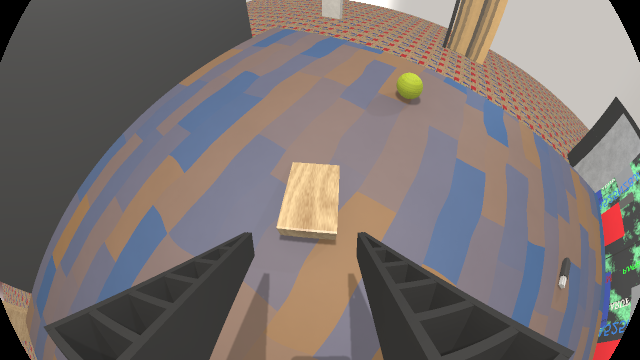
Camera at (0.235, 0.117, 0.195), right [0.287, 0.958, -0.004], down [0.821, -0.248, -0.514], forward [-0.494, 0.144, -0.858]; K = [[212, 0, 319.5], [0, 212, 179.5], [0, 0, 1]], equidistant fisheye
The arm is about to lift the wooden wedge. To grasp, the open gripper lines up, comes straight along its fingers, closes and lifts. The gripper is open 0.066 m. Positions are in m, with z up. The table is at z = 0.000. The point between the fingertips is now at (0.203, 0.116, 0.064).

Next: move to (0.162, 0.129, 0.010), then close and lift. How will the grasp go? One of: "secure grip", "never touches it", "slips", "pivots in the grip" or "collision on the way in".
secure grip

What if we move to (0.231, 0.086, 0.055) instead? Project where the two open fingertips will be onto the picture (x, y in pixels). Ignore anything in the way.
(224, 295) and (324, 302)

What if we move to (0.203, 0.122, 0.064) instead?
(263, 241) and (366, 241)
